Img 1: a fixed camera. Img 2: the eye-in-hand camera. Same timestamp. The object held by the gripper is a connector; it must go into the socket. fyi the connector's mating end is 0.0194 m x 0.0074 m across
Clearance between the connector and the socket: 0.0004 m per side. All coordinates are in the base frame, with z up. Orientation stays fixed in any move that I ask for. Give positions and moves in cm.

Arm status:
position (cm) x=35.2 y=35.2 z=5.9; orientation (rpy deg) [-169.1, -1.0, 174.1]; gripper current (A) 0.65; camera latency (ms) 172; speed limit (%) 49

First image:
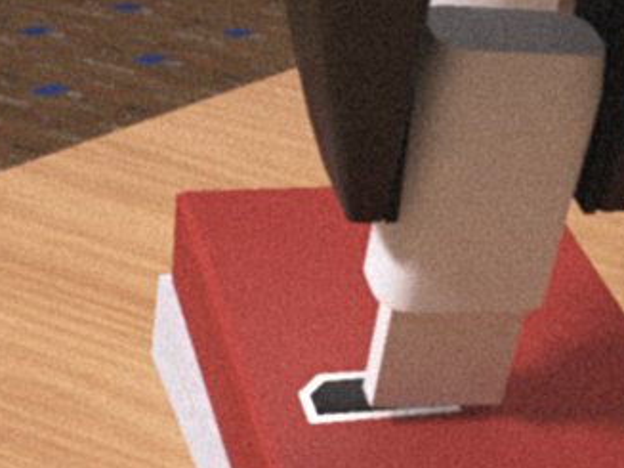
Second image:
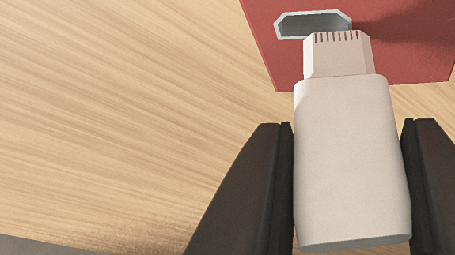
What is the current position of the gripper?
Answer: x=35.2 y=35.2 z=5.9
